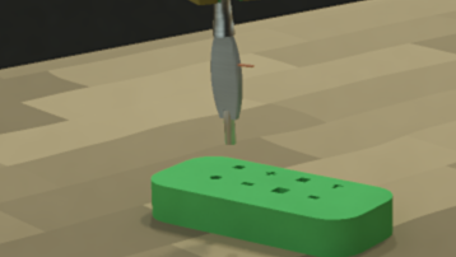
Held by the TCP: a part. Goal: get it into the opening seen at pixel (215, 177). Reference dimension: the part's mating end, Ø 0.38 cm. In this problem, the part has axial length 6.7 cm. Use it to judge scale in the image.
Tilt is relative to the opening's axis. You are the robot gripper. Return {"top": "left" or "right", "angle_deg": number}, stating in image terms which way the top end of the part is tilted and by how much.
{"top": "left", "angle_deg": 2}
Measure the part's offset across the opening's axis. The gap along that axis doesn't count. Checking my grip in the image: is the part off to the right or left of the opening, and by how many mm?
Right, 5 mm
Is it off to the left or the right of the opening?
right
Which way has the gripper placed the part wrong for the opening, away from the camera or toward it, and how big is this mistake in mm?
Toward the camera, 16 mm.
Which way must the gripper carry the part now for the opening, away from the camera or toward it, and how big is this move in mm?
Away from the camera, 16 mm.
